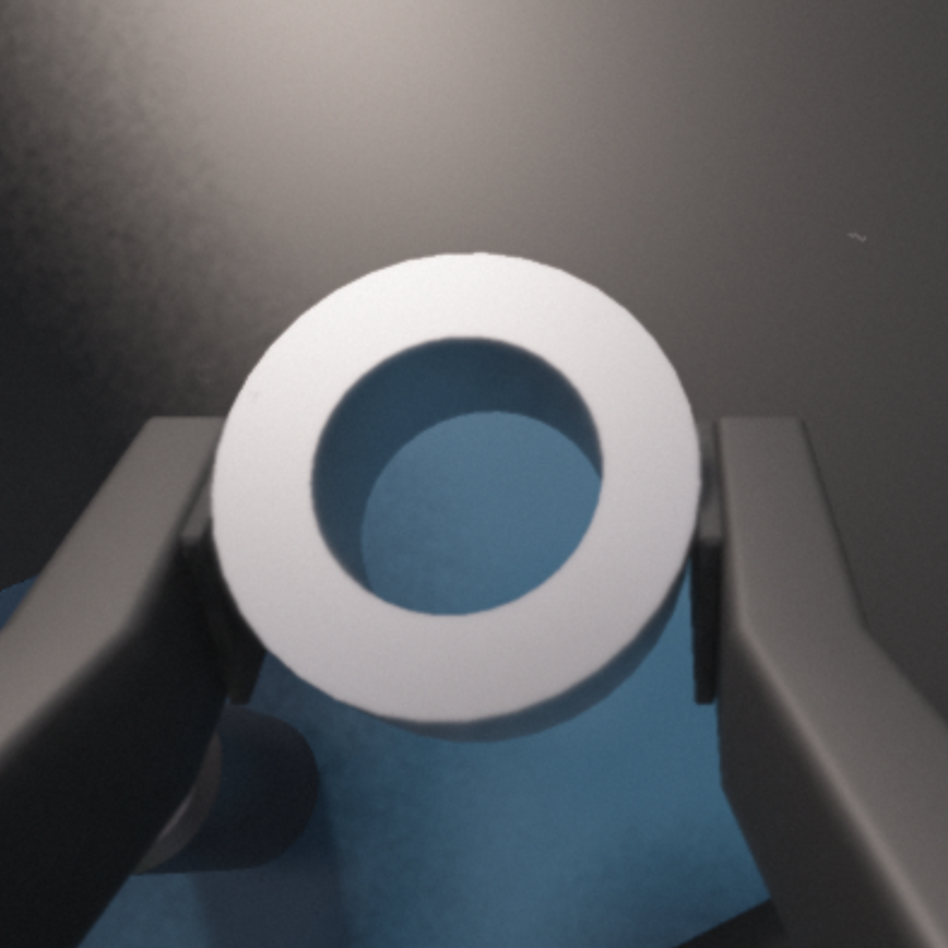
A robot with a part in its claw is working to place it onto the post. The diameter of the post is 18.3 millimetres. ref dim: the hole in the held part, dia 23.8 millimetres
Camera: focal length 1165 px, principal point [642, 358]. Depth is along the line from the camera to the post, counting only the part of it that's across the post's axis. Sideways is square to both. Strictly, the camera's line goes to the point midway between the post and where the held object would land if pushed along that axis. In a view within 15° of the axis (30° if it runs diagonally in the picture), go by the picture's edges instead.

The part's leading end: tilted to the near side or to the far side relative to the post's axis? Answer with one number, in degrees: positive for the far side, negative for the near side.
+2
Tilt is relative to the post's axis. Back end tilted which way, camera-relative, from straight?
Toward the camera.
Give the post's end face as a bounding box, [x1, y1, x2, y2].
[46, 695, 197, 857]
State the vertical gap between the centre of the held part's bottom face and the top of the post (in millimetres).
9.8
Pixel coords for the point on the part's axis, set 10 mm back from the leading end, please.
[471, 499]
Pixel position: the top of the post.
[122, 774]
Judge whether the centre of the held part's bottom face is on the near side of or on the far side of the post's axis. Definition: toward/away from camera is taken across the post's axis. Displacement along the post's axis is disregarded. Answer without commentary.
Near side
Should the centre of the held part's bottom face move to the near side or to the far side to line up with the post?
Far side
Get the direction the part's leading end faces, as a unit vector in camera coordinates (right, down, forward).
[0.00, 0.39, 0.92]
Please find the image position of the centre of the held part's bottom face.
[485, 528]
